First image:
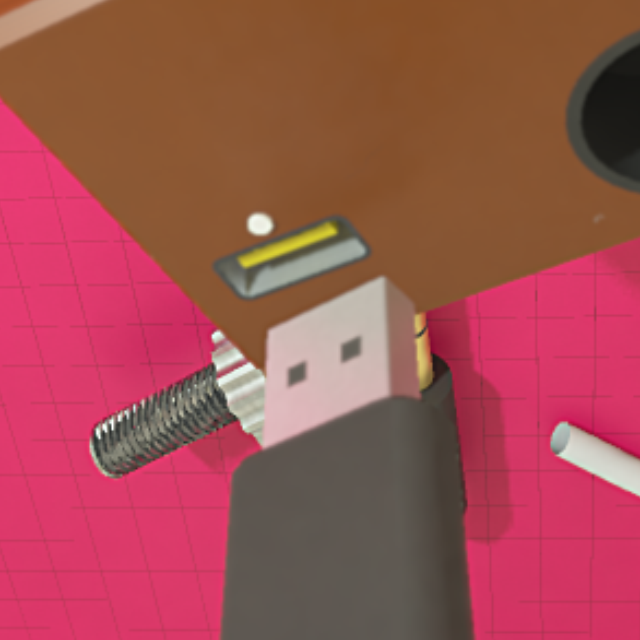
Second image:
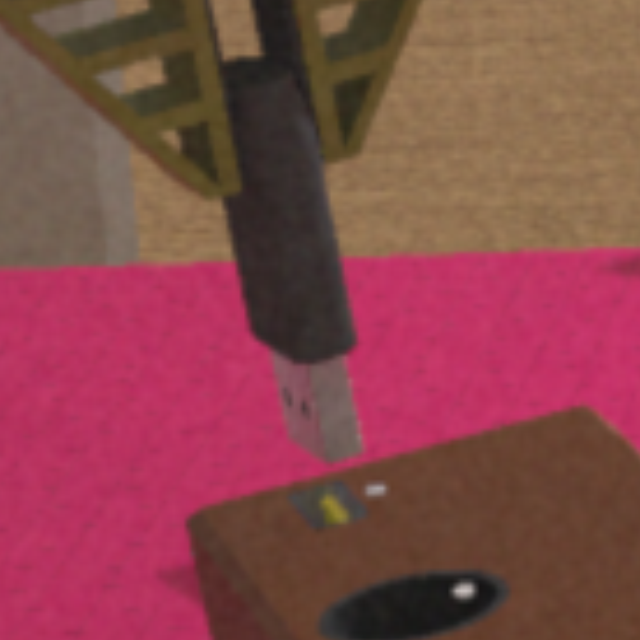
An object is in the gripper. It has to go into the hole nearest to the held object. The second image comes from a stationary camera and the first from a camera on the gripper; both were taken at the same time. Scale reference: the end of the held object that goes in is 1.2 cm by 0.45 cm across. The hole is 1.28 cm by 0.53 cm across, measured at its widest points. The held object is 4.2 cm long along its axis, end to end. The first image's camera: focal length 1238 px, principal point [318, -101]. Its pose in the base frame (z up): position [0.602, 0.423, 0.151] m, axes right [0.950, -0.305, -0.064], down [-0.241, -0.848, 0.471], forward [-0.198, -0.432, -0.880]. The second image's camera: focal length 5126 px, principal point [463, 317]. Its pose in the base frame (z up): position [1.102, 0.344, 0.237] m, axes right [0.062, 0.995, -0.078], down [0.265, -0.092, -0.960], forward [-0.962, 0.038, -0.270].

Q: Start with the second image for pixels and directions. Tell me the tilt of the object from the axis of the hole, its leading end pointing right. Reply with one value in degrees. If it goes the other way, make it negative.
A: 0

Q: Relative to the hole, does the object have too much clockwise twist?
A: No.

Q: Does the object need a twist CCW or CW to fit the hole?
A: It needs a 7° twist CW.

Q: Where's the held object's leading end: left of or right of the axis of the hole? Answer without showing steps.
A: right

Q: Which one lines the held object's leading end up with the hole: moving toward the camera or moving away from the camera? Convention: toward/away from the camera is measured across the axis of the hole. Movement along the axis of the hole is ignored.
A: away

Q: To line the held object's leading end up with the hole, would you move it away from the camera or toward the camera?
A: away

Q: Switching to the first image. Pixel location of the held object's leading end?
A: [340, 316]

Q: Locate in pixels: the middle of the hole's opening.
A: [291, 258]

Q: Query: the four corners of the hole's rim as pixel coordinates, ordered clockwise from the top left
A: [215, 264], [339, 217], [368, 253], [245, 298]

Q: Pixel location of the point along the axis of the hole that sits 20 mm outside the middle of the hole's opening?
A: [284, 467]

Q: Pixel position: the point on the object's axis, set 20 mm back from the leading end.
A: [342, 555]

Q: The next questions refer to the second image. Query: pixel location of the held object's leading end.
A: [326, 447]

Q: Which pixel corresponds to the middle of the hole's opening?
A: [328, 505]

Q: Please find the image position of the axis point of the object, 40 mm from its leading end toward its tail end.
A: [252, 90]

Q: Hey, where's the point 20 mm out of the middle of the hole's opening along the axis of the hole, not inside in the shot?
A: [292, 332]

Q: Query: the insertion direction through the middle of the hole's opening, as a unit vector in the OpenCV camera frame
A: [0.19, 0.94, 0.29]

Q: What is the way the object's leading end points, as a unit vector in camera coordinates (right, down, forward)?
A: [0.19, 0.94, 0.29]

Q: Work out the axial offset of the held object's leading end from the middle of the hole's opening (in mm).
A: 8.2 mm

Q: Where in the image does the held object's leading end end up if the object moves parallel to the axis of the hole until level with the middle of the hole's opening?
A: [340, 518]

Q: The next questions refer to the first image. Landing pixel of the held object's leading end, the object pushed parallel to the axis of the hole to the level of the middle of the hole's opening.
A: [339, 239]

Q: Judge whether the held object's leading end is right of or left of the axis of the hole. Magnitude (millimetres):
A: right, 4.3 mm

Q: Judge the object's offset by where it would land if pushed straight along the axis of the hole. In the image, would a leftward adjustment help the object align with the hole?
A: Yes
